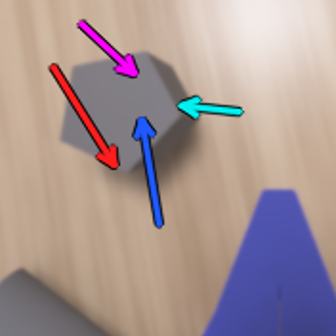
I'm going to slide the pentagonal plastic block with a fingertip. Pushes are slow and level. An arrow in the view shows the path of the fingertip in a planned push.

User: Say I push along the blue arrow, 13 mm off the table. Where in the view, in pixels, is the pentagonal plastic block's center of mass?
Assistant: [135, 110]

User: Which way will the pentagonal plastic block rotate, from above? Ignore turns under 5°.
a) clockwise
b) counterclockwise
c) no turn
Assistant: c
